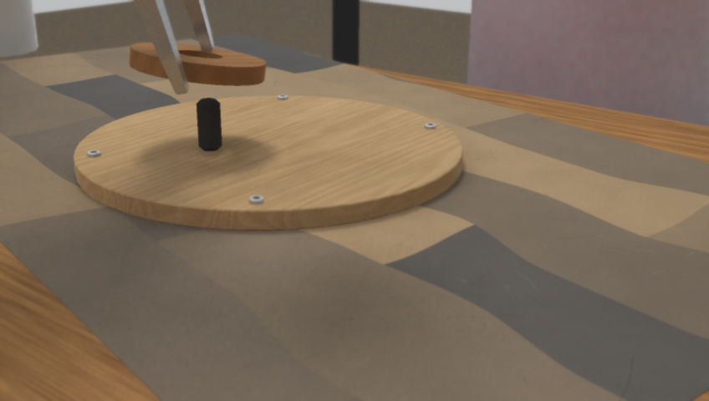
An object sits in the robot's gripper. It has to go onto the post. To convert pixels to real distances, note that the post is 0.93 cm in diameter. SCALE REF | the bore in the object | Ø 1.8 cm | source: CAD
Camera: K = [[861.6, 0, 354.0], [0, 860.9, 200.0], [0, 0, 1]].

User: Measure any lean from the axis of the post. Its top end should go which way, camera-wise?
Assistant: Toward the camera.
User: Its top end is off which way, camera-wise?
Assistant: Away from the camera.
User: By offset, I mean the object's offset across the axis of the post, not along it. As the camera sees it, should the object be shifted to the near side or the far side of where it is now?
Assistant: the near side
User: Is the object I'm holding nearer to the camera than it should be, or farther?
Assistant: It's farther than it should be.
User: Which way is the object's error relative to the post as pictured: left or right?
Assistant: Left
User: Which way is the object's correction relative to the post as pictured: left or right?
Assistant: Right
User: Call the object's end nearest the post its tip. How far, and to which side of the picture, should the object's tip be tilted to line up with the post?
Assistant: 8° to the right
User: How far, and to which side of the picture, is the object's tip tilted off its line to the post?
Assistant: 8° to the left
